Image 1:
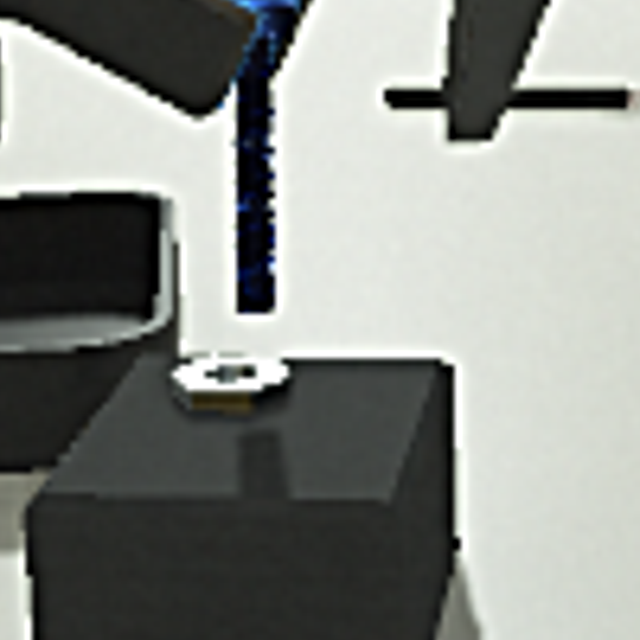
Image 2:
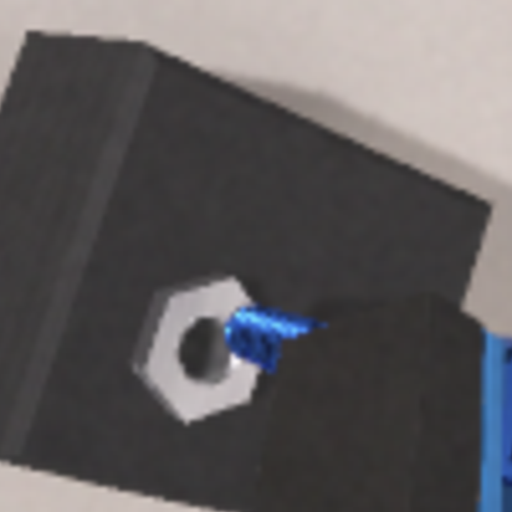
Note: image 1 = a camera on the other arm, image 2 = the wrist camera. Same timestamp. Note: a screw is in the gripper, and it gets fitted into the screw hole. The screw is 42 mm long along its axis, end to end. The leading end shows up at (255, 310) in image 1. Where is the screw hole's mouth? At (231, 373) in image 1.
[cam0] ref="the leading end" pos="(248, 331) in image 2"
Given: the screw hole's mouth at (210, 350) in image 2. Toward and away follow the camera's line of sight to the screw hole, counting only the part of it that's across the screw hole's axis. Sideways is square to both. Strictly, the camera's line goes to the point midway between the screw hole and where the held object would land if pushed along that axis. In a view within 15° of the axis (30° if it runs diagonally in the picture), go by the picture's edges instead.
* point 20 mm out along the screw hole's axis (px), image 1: (223, 230)
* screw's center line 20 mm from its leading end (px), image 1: (253, 163)
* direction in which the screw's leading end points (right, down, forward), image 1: [0.01, 1.00, 0.09]
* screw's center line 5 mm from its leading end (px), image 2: (274, 340)
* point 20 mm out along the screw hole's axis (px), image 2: (328, 396)
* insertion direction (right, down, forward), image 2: [-0.64, 0.01, 0.76]
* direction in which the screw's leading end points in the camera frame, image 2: [-0.57, 0.07, 0.82]
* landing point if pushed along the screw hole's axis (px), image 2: (202, 315)
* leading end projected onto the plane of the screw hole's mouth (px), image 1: (258, 368)
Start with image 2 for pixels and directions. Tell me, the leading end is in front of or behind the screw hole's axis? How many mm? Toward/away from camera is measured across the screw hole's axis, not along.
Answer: 2 mm in front
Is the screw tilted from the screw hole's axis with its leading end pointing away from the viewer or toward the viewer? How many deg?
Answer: Can't tell exactly from this view: probably between 13.0 degrees toward and 18.0 degrees away. A closer look or another angle would help.
